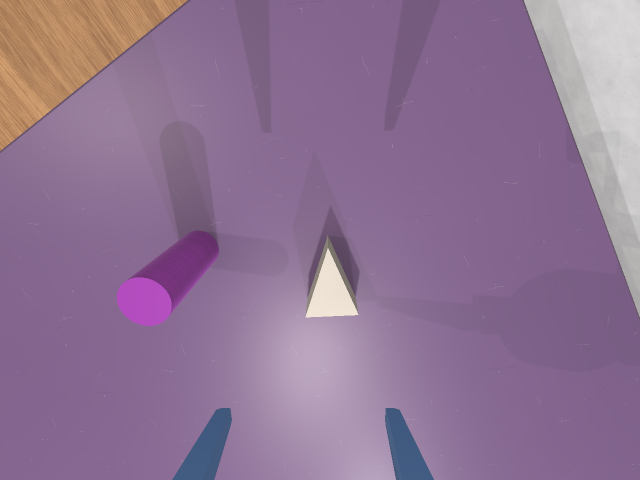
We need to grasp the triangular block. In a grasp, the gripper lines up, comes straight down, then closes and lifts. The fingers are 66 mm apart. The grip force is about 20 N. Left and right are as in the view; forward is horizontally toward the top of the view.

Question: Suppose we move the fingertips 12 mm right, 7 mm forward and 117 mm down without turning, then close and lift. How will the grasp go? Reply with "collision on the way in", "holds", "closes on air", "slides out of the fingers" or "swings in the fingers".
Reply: holds
